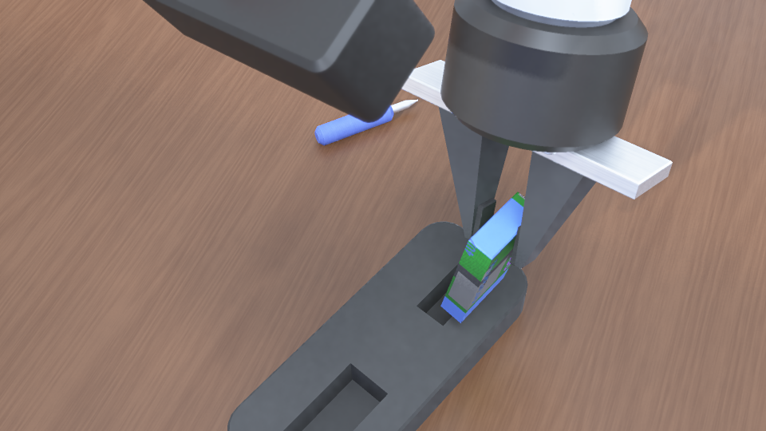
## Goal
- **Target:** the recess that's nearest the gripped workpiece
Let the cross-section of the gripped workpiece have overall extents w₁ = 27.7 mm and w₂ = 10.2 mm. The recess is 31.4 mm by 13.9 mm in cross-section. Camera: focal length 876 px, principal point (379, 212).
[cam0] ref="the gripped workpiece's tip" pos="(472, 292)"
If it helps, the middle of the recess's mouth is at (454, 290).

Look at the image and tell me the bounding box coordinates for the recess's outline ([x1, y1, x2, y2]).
[416, 256, 491, 326]
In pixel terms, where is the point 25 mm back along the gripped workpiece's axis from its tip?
(486, 264)
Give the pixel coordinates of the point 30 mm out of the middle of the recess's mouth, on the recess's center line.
(458, 249)
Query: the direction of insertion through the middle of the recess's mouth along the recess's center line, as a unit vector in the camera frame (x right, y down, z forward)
[0.02, 0.59, 0.81]
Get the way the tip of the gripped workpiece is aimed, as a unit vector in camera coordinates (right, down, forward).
[-0.11, 0.50, 0.86]
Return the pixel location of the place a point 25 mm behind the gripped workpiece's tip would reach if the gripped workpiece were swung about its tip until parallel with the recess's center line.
(476, 257)
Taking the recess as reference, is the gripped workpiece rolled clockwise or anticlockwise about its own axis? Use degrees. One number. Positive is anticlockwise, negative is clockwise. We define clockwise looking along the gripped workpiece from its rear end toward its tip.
0
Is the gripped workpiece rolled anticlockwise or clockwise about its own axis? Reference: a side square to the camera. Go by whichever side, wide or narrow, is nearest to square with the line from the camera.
clockwise
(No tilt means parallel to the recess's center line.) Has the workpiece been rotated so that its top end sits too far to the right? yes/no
yes
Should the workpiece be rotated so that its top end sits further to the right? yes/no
no
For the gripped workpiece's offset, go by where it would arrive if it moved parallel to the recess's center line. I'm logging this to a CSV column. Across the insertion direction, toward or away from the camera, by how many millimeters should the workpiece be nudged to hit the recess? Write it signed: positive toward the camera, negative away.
-5
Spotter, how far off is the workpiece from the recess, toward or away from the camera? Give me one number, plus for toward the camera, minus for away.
+5 mm
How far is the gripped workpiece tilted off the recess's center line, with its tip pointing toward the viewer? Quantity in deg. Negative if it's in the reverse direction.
-5
